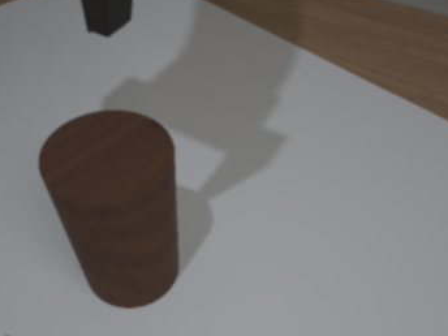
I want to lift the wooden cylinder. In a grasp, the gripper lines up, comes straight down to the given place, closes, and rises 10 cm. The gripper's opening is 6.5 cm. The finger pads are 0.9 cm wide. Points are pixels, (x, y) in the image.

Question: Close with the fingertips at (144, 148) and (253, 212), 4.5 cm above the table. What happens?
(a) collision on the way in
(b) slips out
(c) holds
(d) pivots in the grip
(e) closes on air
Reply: e
